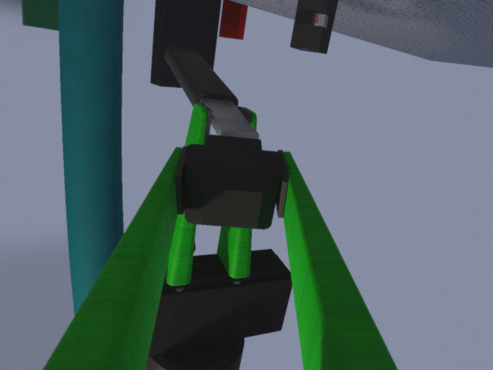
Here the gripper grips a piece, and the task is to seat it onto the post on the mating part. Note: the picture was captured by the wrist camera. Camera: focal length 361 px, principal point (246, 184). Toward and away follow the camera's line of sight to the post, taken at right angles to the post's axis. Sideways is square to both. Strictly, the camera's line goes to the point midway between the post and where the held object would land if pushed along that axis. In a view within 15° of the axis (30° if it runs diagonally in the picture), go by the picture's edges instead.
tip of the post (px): (240, 137)
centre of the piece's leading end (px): (233, 146)
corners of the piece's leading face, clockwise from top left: (207, 133), (261, 138), (258, 158), (206, 153)
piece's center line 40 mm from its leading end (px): (231, 205)
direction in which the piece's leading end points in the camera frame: [-0.01, -0.58, 0.82]
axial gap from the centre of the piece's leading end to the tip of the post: 9.3 mm
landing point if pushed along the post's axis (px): (226, 136)

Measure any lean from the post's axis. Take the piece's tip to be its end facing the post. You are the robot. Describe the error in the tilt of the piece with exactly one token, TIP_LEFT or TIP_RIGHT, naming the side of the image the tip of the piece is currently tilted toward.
TIP_RIGHT

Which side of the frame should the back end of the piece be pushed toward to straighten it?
Right

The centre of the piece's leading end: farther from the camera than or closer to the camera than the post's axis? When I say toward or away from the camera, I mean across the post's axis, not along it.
closer

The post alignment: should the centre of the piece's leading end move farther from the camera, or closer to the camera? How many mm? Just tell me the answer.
farther, 4.2 mm

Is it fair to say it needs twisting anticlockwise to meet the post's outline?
No

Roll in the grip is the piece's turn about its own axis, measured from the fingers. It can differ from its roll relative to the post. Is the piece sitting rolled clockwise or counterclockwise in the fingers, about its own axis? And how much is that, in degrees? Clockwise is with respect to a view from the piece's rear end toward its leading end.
clockwise, 3°

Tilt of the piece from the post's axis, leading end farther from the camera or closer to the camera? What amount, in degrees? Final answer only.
farther, 10°

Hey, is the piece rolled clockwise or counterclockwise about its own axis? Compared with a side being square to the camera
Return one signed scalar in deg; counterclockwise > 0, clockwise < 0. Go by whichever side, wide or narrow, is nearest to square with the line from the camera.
-3
